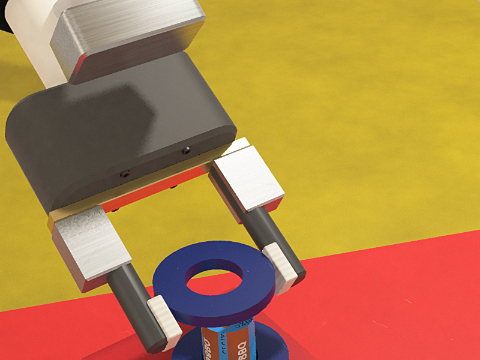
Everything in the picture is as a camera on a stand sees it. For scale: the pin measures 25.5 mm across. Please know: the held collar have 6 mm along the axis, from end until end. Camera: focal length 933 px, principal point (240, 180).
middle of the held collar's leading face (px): (214, 287)
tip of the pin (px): (227, 314)
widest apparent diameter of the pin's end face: 54 px
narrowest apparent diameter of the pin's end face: 35 px
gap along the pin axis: 12.3 mm
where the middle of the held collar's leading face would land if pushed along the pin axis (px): (216, 307)
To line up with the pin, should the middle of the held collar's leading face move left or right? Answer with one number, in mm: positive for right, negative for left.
+4.8
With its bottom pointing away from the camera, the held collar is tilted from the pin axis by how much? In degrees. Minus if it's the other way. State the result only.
0
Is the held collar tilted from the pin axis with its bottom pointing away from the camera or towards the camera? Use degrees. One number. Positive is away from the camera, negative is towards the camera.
0
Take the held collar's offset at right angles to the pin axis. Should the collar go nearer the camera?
Yes
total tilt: 0°
